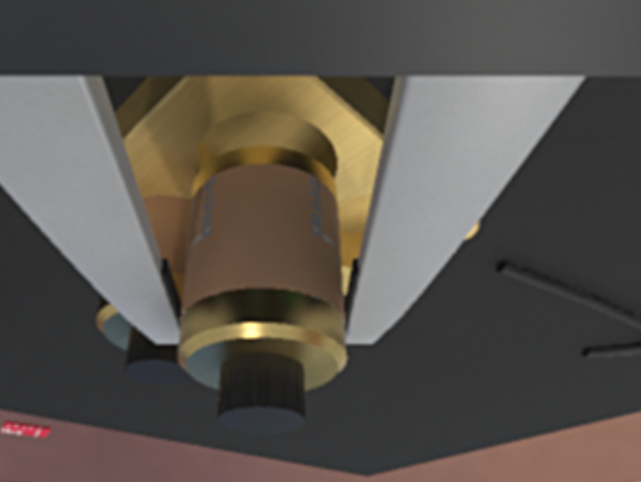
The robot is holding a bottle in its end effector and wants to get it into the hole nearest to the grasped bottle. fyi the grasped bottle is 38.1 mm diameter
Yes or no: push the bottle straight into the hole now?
Yes. It's lined up and straight, so push it straight in.
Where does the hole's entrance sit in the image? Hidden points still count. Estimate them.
(266, 167)
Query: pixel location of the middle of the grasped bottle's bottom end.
(265, 192)
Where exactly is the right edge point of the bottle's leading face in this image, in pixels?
(329, 194)
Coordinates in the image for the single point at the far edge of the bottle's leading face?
(264, 231)
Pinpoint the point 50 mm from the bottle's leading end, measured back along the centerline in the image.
(262, 367)
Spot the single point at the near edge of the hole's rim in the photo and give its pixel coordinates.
(267, 111)
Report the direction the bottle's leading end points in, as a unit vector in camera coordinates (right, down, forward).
[0.00, -0.89, 0.45]
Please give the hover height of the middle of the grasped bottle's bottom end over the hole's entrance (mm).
8.8 mm
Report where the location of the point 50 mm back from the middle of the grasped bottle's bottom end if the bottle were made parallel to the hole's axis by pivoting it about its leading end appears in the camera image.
(262, 367)
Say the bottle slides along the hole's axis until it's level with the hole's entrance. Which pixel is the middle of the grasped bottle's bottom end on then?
(265, 167)
